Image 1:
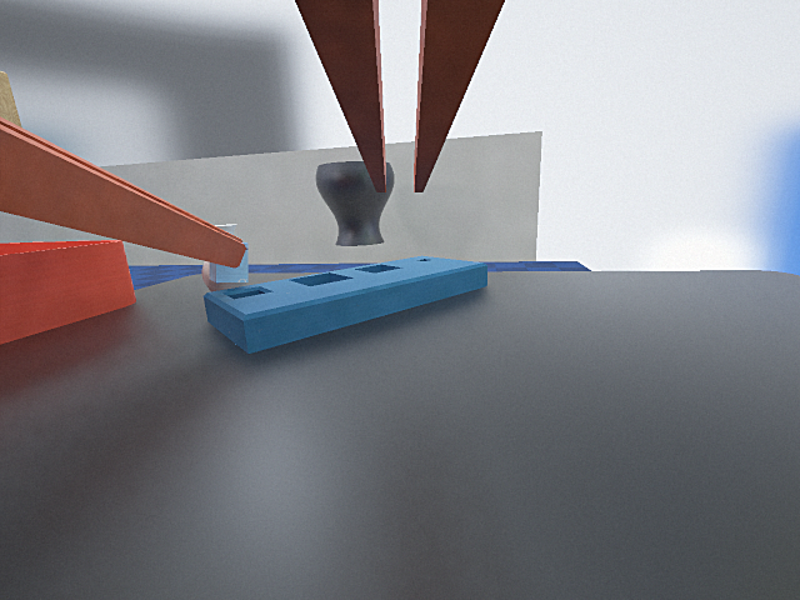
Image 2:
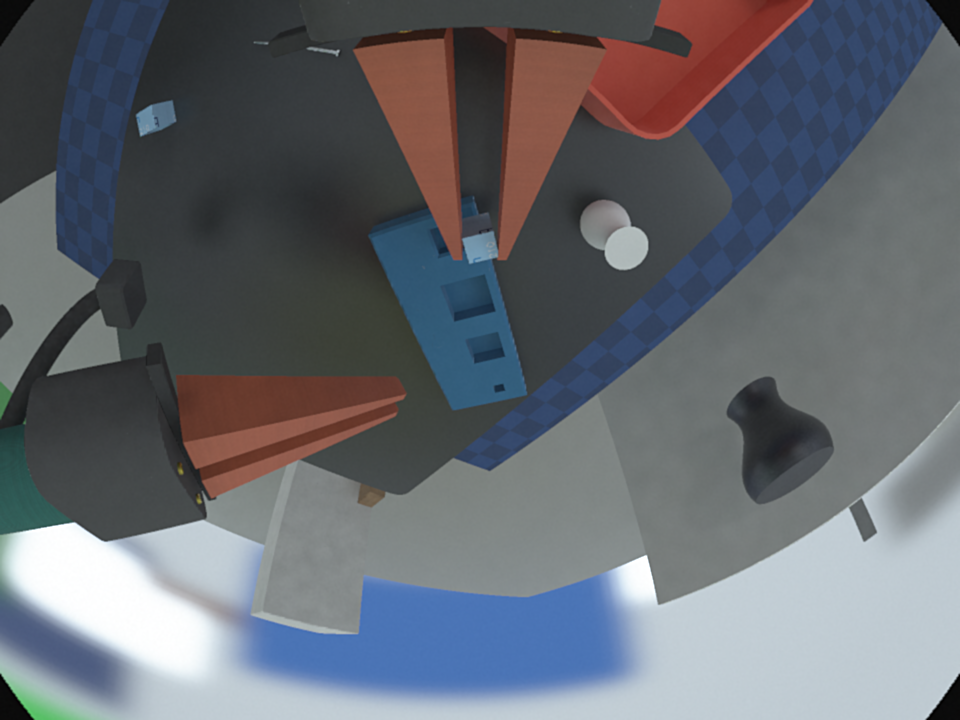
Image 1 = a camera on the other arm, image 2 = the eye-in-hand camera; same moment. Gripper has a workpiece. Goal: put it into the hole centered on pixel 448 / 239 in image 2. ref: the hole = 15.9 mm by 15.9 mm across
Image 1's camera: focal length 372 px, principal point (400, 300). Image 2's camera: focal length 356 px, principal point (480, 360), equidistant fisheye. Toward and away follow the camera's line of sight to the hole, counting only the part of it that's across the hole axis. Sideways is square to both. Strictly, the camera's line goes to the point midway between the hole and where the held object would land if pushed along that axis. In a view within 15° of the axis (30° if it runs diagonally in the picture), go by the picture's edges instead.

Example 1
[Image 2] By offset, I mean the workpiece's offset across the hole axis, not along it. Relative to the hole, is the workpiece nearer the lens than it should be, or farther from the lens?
Nearer
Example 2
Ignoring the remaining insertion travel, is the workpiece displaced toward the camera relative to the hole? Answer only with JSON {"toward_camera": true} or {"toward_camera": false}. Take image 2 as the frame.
{"toward_camera": true}
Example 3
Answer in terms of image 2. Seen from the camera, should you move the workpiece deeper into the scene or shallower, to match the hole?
Deeper
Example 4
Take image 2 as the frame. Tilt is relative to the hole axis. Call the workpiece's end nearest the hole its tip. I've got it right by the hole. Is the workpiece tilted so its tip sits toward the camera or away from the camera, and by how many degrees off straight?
Tip toward the camera, 8.2°
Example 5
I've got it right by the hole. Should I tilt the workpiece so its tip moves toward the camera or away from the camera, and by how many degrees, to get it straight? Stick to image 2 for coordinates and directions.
Tip away from the camera, 8.2°
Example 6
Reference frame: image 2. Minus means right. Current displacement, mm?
-15.3 mm
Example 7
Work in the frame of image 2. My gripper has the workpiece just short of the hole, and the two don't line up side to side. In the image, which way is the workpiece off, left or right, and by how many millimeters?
Right, 15.3 mm
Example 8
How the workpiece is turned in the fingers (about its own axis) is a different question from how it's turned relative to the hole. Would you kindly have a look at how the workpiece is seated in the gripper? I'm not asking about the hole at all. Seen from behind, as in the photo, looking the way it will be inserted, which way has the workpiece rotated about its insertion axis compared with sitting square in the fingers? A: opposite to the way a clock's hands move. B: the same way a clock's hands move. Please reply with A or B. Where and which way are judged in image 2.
A
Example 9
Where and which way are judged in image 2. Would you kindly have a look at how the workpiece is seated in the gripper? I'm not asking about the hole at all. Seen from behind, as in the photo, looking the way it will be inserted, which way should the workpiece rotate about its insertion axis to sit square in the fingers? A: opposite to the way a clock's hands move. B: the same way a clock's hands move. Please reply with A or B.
B
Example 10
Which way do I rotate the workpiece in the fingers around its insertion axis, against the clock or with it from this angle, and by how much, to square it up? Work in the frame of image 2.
With the clock, 12.3°
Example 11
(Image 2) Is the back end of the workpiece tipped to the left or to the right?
right
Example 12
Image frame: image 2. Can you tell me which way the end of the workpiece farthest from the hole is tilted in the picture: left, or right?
Right
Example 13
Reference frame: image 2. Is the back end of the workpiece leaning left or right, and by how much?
Right, 3.8°
